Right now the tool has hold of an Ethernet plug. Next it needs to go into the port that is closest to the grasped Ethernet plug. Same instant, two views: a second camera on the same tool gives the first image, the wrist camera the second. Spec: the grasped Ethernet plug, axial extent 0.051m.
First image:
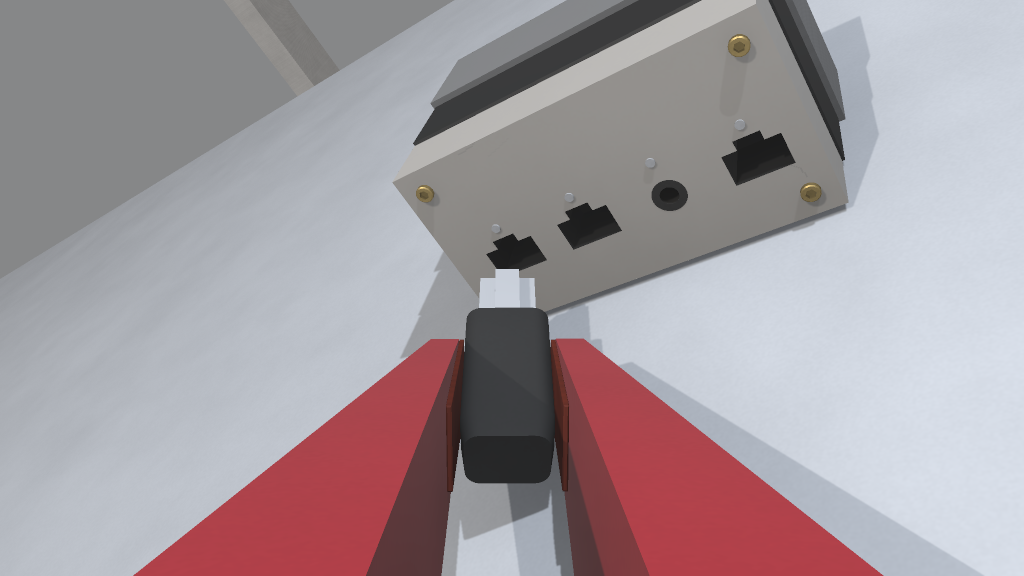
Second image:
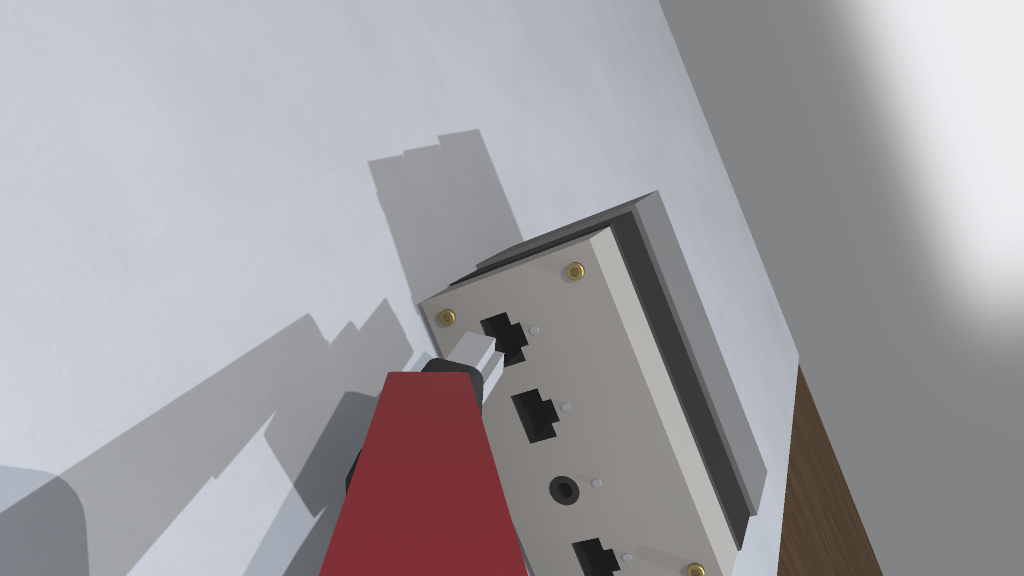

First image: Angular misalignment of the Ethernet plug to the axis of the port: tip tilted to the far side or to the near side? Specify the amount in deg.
8° to the far side
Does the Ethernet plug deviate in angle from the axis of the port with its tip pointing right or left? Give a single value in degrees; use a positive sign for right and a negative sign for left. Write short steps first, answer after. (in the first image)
Tip at [507, 289]
50 mm back along its center line: [507, 454]
If it were straight, that would be at [444, 464]
The difference has a component of 55.1 px right
At about 5.82 px/mm, that's 55.1 / 5.82 = 9.5 mm
Its tail end leans asin(9.5 / 50) = 11° that way, so its tip points left
Final answer: -11
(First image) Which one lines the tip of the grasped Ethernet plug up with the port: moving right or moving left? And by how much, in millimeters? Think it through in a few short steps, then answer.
Tip at [507, 289], port at [516, 257]
Gap along the axis ≈ 11.3 mm
Pushed straight in, it lands at [518, 259]
Its miss has a component of 2.5 px right
Scale that way ≈ 4.4 px/mm
Offset = 2.5 / 4.4 = 0.6 mm
Final answer: 0.6 mm left
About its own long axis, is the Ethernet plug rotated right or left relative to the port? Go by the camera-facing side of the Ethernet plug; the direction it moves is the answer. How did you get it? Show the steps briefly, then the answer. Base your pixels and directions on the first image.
Across its tip, its midline runs from [480, 289] to [534, 289]
Matched to the port, that would run from [485, 301] to [530, 277]
So it's rolled about 32° right
Final answer: Right
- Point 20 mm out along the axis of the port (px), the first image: [496, 312]
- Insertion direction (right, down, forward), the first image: [0.21, -0.60, 0.77]
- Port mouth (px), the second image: [502, 340]
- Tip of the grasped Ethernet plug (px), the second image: [480, 356]
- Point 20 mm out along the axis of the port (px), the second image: [467, 367]
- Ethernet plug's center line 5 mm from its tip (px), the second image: [472, 368]
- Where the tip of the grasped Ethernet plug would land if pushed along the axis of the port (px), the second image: [499, 341]
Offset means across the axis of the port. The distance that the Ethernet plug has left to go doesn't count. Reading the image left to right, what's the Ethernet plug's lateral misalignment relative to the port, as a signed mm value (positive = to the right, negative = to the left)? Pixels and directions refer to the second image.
-0.7 mm
